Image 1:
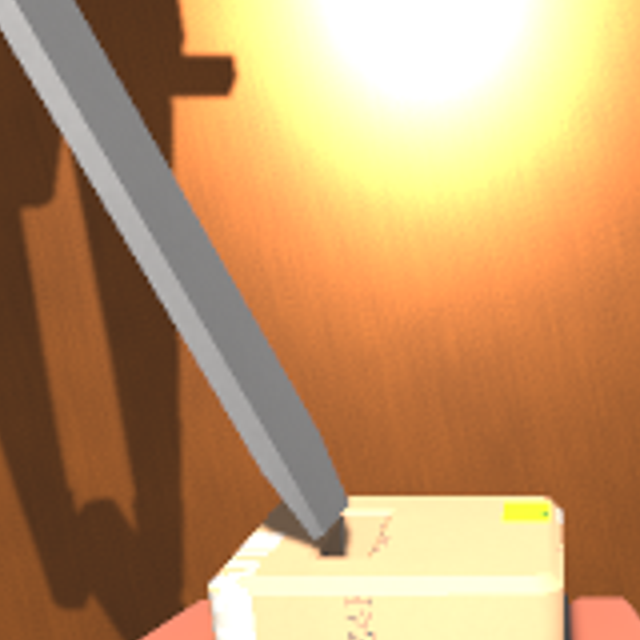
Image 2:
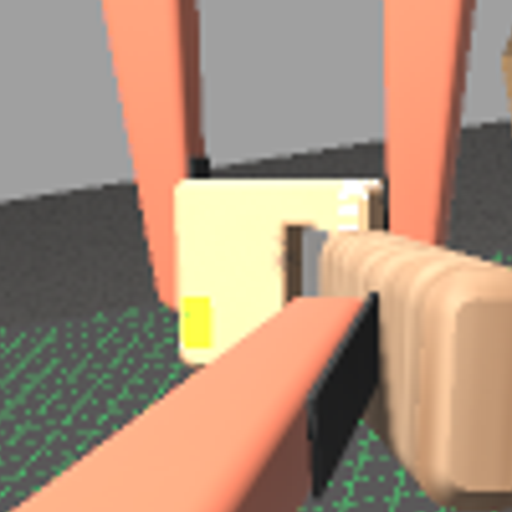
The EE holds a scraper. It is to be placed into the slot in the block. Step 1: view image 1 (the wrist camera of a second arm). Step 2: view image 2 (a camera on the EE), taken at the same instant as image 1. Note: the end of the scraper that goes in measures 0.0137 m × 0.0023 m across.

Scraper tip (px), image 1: [332, 521]
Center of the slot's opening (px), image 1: [353, 531]
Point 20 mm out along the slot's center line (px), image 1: [340, 330]
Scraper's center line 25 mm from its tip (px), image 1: [199, 290]
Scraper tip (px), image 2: [305, 269]
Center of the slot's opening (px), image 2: [298, 278]
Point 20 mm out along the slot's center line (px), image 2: [249, 284]
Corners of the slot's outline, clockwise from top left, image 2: [282, 226], [312, 226], [314, 329], [284, 328]
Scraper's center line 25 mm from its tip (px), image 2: [323, 281]
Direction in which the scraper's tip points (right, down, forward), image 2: [-0.30, -0.16, 0.94]
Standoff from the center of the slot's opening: 1.6 mm
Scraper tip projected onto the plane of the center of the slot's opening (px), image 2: [309, 268]
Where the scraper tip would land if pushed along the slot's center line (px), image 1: [333, 536]

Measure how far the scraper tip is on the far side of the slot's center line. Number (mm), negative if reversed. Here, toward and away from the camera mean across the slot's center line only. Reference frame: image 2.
-2.0

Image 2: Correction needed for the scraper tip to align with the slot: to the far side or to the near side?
Far side

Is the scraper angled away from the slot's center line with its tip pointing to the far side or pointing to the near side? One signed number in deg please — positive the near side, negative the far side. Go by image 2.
-26

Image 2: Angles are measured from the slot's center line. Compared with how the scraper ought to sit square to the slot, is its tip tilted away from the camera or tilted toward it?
Away from the camera

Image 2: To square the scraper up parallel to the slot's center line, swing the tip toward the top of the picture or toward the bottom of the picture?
Down

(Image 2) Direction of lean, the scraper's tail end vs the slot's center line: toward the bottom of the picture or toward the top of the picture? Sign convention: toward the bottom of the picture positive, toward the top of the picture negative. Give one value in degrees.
+5
